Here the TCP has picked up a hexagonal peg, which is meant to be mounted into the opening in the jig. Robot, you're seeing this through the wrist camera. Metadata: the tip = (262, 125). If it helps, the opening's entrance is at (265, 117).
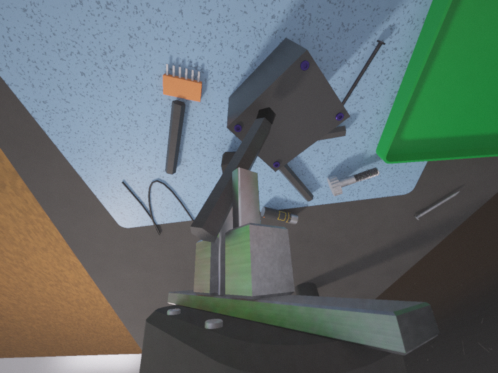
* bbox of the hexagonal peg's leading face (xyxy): [254, 117, 271, 133]
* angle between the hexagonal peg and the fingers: 28°
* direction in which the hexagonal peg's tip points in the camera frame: [0.34, -0.72, 0.60]
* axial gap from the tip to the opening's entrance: 13.1 mm
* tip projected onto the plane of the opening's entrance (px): (260, 117)
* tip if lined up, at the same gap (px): (268, 125)
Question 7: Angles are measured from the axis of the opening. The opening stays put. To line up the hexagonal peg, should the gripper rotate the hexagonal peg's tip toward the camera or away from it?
Rotate the tip 3° away from the camera.
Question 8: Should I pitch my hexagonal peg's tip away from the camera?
Yes.
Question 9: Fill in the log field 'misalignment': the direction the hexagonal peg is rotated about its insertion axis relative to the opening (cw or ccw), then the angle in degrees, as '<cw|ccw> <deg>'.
ccw 6
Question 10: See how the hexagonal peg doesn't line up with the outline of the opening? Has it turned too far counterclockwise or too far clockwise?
counterclockwise
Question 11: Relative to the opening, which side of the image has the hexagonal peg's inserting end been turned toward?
Right
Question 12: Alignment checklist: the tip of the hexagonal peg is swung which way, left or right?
right
